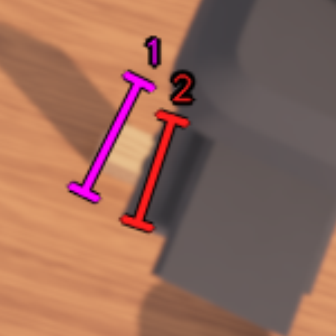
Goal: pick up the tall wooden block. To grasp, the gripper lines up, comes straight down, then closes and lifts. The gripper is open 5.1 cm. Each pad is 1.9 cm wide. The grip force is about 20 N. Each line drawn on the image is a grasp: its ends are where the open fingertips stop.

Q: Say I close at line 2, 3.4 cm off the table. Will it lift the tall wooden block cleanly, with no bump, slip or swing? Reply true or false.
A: true
